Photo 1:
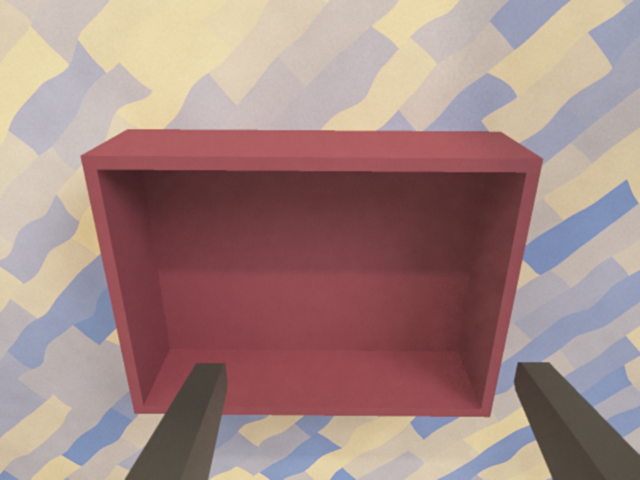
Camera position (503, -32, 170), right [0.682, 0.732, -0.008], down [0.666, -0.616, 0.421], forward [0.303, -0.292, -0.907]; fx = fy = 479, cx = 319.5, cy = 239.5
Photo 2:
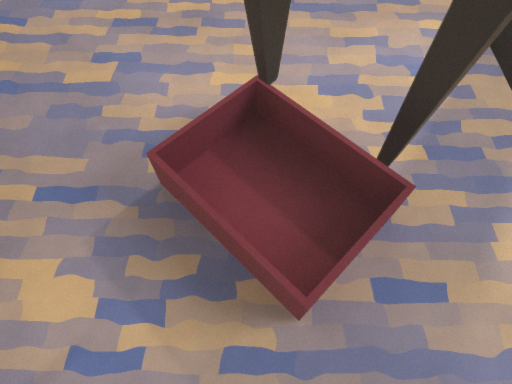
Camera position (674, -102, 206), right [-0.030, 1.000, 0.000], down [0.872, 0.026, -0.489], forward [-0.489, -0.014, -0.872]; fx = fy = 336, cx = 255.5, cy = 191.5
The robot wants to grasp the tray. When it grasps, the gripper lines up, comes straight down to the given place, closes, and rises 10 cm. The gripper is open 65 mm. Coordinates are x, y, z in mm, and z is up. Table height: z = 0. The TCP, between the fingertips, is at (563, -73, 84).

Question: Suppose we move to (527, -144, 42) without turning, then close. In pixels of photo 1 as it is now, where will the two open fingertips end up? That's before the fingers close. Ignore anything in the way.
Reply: (21, 336) and (219, 335)

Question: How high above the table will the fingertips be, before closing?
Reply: 42 mm

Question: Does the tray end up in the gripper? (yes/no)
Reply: no

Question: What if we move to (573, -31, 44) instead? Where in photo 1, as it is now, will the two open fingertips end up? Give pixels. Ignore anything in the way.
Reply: (380, 217) and (610, 215)
